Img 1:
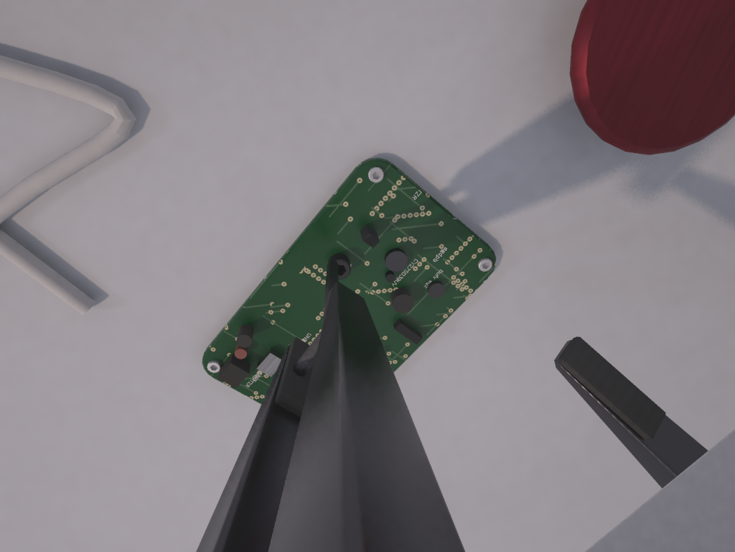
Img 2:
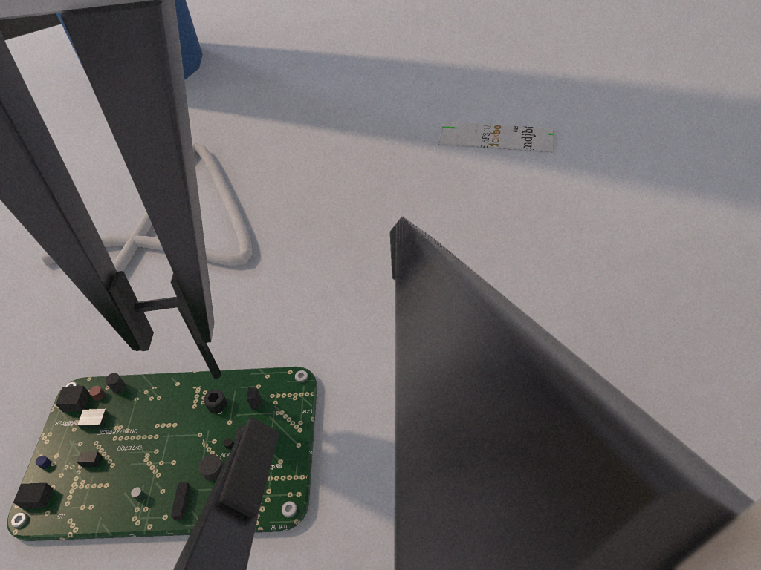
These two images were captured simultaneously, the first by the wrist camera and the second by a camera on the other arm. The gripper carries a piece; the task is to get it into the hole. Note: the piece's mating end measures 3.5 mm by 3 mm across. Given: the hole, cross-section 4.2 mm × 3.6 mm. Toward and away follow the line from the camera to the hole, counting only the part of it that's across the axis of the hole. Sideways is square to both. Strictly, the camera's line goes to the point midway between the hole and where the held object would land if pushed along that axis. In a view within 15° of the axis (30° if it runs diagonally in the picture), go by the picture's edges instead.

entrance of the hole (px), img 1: [339, 270]
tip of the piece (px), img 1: [332, 264]
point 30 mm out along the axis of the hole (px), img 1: [345, 319]
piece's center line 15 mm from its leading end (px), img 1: [331, 286]
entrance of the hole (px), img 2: [213, 397]
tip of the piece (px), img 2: [217, 375]
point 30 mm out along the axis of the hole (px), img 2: [186, 348]
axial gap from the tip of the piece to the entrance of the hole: 0.0064 m
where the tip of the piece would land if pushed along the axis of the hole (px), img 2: [222, 384]
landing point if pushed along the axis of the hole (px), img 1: [332, 255]
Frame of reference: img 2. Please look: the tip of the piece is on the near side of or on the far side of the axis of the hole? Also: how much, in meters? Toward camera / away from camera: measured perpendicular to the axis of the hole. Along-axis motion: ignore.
far side, 0.0029 m
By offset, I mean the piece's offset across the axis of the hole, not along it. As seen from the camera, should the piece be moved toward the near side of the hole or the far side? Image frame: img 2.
near
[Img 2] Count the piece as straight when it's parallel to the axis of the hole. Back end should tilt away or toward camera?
toward
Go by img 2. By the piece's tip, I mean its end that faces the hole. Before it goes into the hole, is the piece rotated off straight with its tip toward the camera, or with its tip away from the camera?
It's rotated with its tip toward the camera.
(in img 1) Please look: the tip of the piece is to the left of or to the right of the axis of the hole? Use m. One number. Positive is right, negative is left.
-0.0019
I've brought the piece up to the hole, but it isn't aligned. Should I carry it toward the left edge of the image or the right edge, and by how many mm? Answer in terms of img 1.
The right edge, 1.9 mm
